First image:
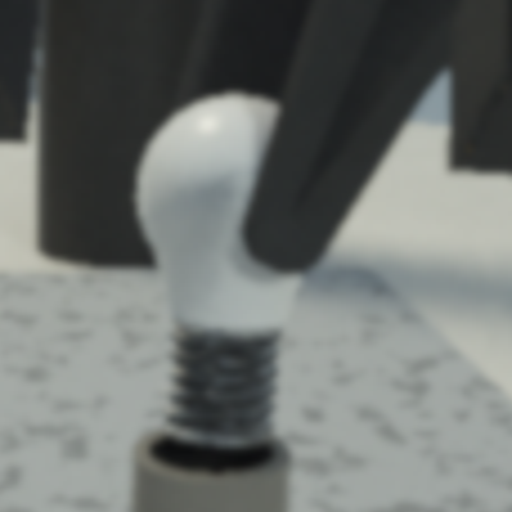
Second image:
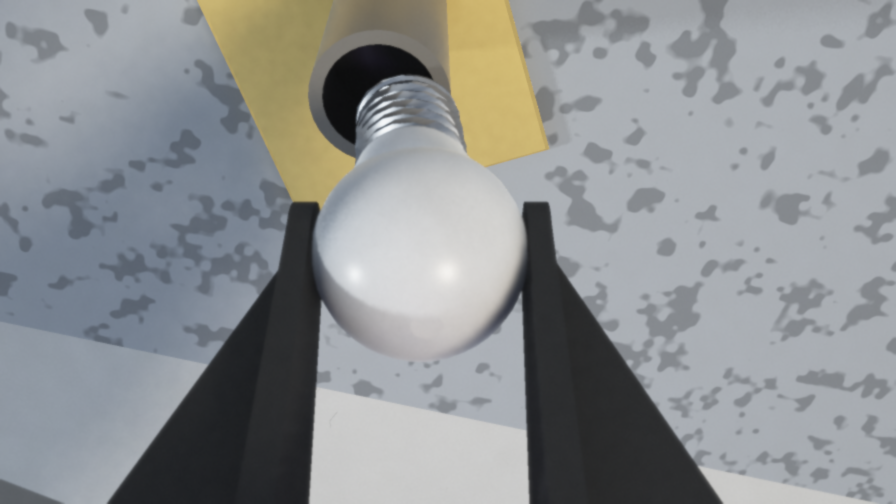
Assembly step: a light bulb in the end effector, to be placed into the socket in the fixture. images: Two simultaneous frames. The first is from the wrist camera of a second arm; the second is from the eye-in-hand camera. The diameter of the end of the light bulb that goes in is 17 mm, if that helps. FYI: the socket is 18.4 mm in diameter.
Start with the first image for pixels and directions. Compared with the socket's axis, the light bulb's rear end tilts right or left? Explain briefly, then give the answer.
Leading end at (217, 432)
30 mm back along its center line: (233, 229)
If it were straight, that would be at (224, 232)
The difference has a component of 8.9 px right
At about 7.02 px/mm, that's 8.9 / 7.02 = 1.3 mm
Its rear end leans asin(1.3 / 30) = 2° that way, so its leading end points left
So: right

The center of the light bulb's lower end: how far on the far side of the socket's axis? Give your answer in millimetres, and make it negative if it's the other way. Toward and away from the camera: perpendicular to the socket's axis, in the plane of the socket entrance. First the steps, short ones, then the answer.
The first image: leading end at (217, 432), socket at (211, 451)
The second image: leading end at (407, 119), socket at (379, 99)
Let g be the gap along the axis, d the offset away from the first image's camera, and s the offset to the right in the first image
s ≈ 0.8 mm
In the first image it looks 2.8 mm out along the axis: 0.93 g + 0.36 d = 2.8
In the second image it looks 4.8 mm across the axis (right is positive): 0.95 d - 0.3 s = 4.8
Solving: g = 1.0 mm, d = 5.3 mm
So: 5.3

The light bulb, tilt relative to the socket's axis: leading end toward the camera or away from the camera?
toward
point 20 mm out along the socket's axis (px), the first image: (216, 316)
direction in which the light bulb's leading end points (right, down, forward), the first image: [-0.07, 0.99, 0.15]
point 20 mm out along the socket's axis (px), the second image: (372, 157)
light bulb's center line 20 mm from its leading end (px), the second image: (414, 189)
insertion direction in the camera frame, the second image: [-0.02, -0.55, 0.83]
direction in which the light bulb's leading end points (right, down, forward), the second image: [-0.08, -0.61, 0.78]
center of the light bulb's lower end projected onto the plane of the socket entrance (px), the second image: (408, 117)
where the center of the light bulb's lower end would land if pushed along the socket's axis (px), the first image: (217, 438)

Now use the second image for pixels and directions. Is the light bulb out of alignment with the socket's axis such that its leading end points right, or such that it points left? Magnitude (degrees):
4 degrees left
